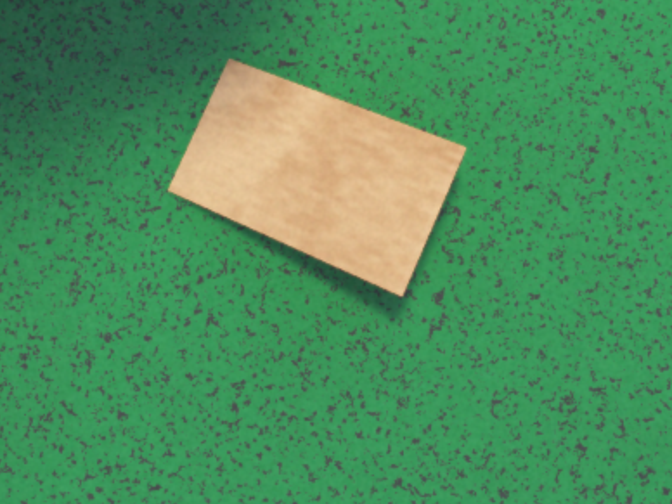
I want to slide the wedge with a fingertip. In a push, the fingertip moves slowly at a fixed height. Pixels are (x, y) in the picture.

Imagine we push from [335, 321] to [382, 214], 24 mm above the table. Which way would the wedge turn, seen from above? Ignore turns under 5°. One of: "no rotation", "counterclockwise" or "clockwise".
counterclockwise

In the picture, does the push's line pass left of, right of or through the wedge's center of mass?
Right of it
